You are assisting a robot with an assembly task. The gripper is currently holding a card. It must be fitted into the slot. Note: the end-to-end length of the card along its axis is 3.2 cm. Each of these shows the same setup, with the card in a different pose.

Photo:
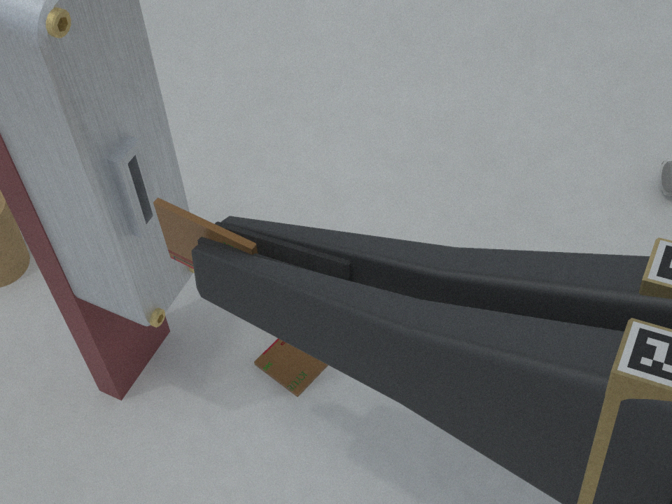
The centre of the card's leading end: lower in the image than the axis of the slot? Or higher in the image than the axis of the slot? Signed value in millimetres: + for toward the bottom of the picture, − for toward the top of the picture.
7.6

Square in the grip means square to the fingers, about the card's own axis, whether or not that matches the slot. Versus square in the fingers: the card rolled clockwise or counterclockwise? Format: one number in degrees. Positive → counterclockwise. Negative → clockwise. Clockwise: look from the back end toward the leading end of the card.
14
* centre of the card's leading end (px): (163,228)
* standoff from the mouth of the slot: 11.7 mm

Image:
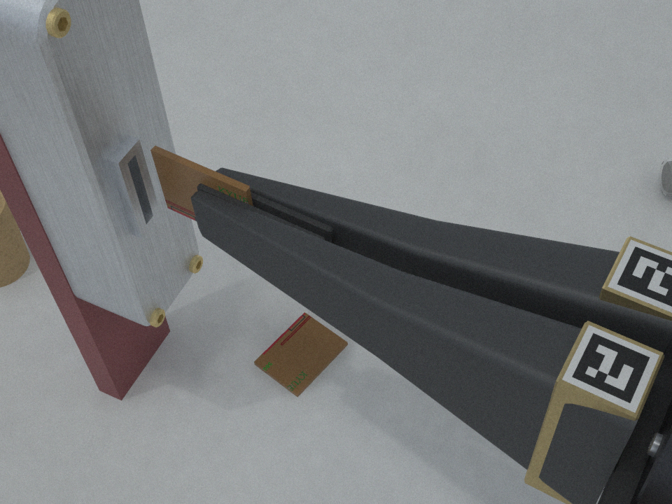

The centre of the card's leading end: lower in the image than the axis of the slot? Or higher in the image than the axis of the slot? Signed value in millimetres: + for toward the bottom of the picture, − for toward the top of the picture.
-5.5

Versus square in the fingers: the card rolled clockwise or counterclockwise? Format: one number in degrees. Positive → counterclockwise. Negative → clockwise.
0
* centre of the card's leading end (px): (161,177)
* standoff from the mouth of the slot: 2.2 mm

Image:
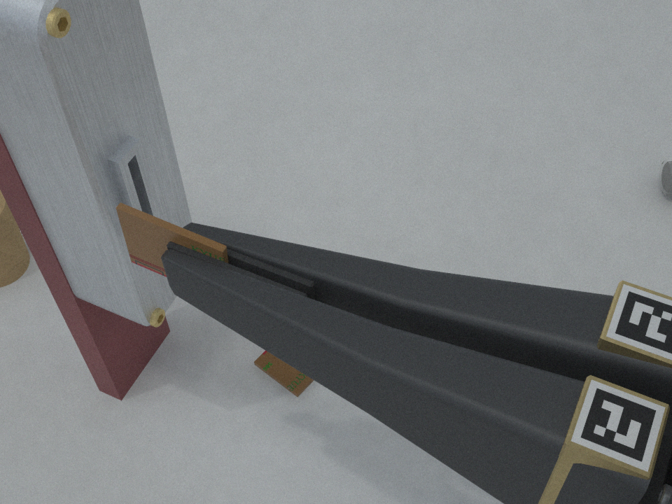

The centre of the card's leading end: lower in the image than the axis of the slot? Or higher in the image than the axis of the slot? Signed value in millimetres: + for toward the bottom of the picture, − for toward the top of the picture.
12.5

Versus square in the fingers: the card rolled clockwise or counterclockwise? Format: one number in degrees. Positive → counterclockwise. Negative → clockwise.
0
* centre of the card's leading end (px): (125,233)
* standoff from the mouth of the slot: 4.8 mm

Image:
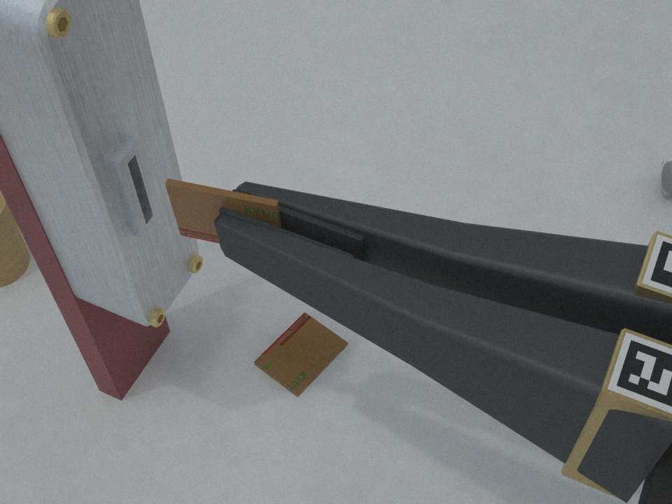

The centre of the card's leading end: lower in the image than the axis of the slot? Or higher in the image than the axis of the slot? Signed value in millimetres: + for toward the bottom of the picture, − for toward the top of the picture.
1.2

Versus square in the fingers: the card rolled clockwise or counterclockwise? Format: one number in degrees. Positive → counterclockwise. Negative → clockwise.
0
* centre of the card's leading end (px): (173,207)
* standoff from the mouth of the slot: 8.8 mm

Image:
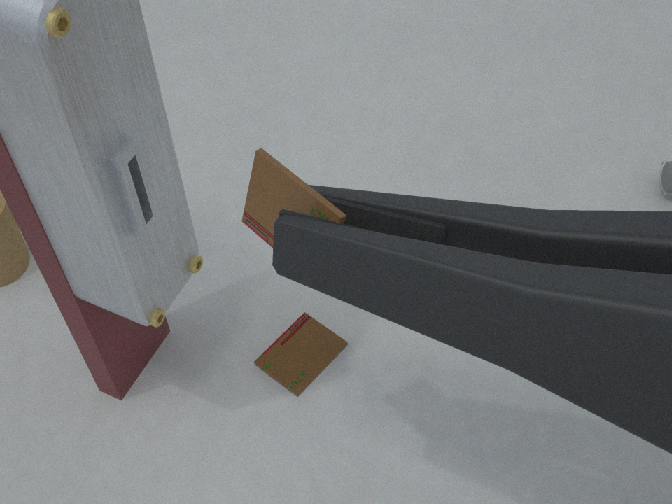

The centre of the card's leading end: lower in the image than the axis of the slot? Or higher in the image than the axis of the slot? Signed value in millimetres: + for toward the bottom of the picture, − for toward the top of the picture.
-11.8

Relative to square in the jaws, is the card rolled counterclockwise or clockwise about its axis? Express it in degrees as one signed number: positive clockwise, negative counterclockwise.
-2
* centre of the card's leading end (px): (250,185)
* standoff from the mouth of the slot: 31.7 mm

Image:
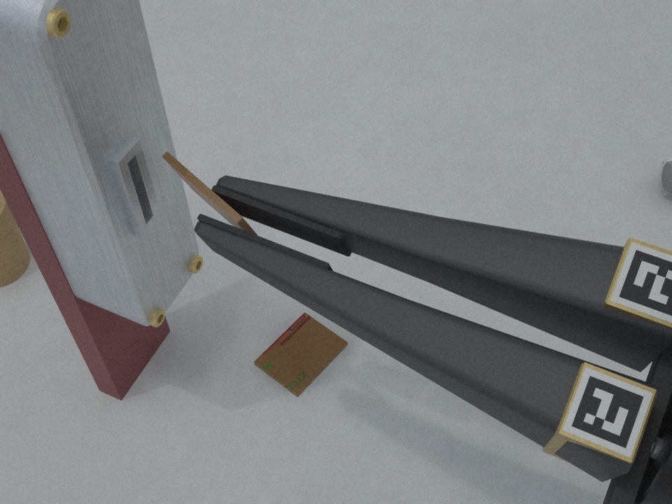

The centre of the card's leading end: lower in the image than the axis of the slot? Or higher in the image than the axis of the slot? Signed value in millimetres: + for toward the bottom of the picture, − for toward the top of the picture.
-9.1

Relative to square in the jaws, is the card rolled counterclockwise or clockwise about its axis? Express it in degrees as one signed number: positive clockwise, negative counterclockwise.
0
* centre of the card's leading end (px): (180,171)
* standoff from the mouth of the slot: 3.8 mm

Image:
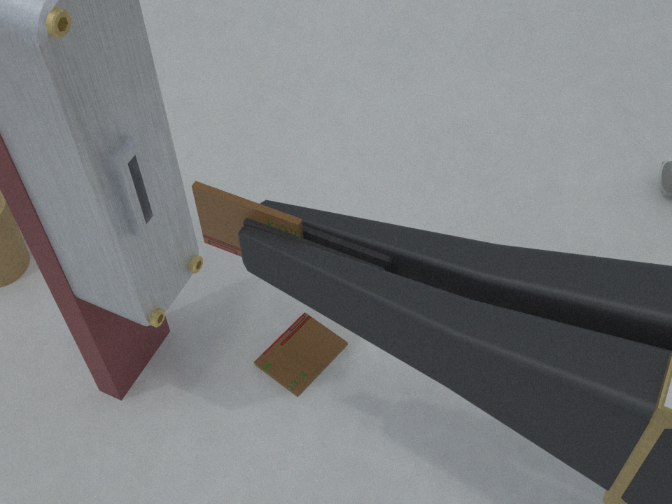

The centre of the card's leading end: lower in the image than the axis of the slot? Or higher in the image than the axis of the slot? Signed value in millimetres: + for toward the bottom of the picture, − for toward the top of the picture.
0.0

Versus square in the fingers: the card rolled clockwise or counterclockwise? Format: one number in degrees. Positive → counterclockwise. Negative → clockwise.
0
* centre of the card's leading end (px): (199,212)
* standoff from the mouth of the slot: 19.3 mm
